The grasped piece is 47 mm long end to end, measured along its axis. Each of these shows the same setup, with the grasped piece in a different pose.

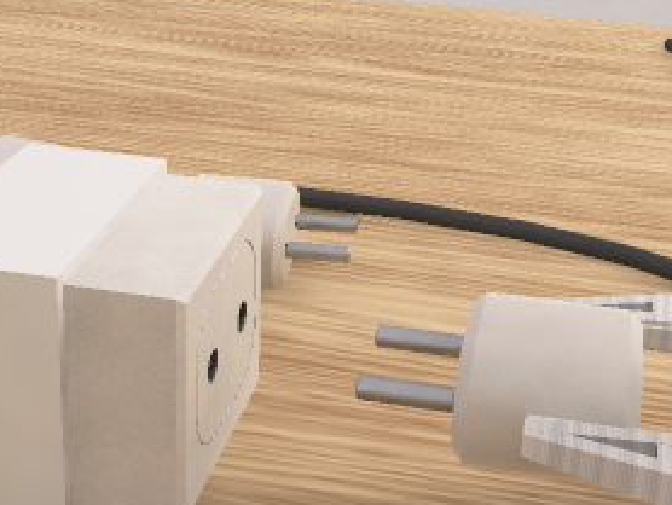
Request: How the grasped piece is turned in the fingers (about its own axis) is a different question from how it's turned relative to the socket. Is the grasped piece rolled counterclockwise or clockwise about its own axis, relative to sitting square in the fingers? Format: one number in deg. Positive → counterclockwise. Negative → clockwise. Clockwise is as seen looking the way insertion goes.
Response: 0
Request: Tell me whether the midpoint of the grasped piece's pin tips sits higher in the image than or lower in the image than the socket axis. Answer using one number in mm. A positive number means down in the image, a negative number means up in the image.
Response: 0.0

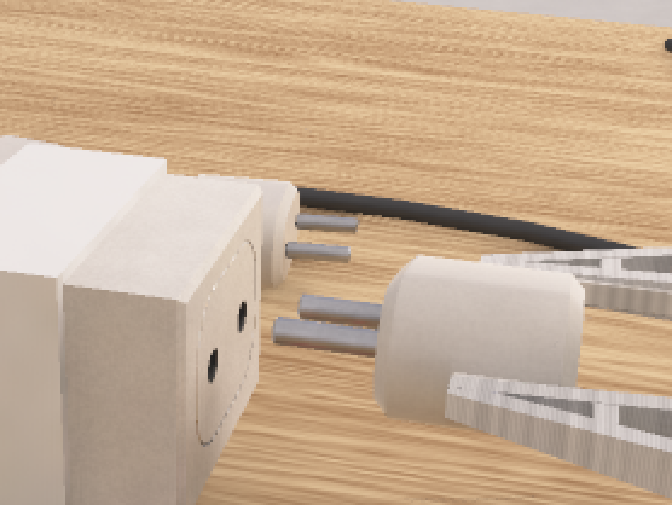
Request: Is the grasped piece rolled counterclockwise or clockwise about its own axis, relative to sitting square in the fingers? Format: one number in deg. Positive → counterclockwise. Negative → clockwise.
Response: -15
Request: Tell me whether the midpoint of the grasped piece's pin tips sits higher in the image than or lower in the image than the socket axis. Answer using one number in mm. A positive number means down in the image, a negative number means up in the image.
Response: -5.3

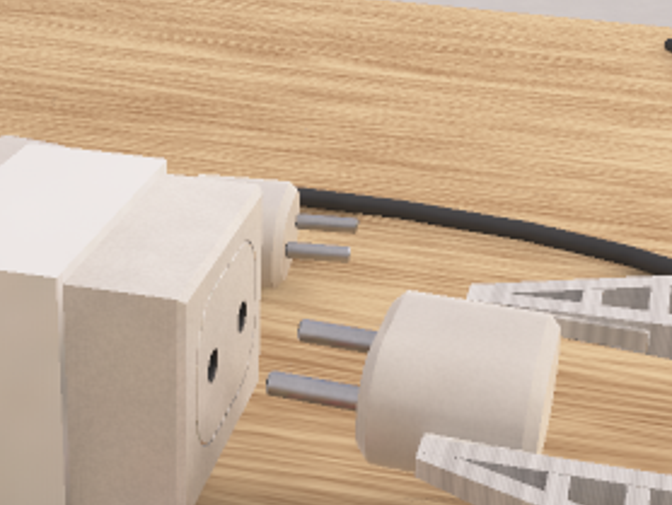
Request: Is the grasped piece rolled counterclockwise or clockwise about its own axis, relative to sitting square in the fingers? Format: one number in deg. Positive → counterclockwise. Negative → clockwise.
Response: -8
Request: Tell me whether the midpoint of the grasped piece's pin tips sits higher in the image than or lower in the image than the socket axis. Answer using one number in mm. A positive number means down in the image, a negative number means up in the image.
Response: 1.2

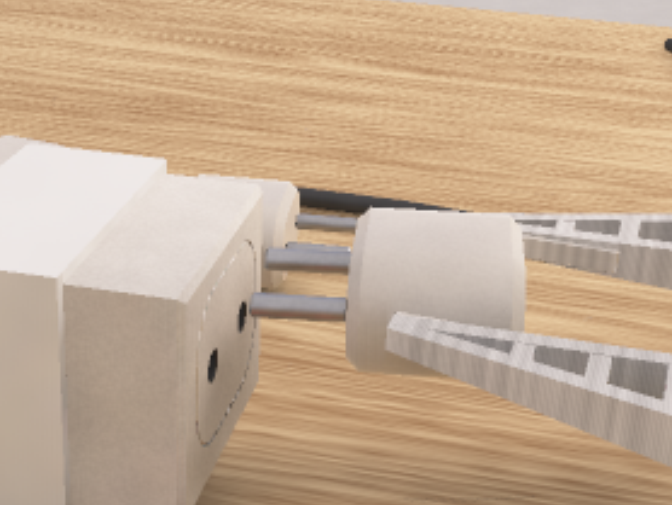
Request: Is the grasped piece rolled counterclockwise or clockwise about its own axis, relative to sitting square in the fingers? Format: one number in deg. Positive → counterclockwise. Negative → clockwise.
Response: 0
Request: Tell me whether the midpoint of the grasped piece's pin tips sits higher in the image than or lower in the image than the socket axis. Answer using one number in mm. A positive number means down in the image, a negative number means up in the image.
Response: -11.4

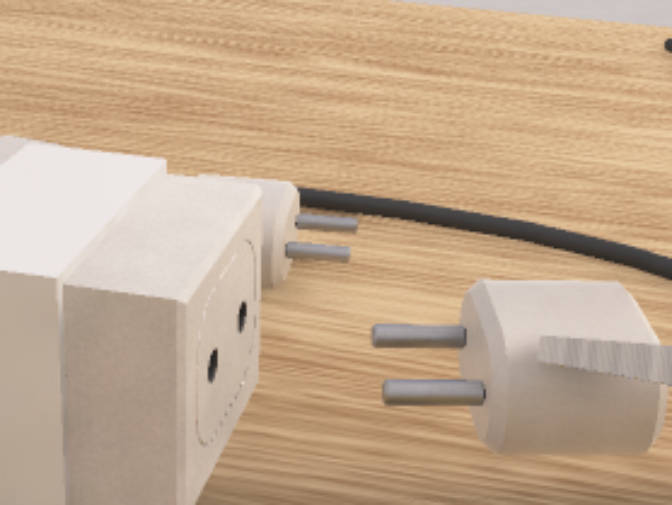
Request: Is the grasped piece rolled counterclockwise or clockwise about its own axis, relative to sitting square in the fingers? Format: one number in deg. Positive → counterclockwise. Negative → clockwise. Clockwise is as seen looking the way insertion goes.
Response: 31
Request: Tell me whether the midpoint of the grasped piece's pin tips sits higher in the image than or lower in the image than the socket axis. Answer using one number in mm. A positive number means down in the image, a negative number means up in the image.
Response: 0.3

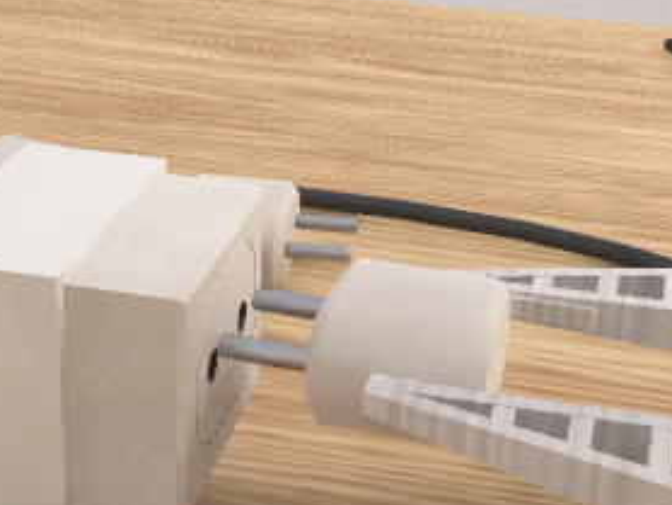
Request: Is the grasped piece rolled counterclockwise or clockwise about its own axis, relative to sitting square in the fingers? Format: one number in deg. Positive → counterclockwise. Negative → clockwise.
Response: 0
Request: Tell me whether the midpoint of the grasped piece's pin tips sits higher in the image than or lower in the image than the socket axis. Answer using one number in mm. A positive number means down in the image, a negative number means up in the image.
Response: -3.8

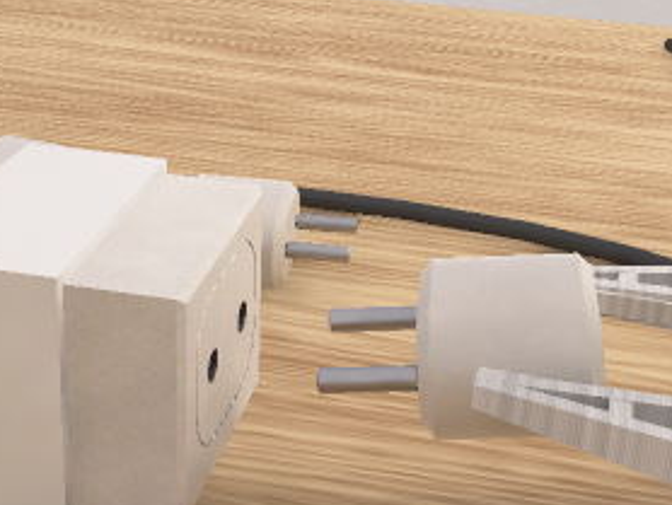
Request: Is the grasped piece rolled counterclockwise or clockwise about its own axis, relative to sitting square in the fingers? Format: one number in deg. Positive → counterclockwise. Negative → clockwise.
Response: 8
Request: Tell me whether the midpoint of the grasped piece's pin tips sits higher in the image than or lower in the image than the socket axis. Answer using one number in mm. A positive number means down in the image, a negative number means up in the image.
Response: -0.7
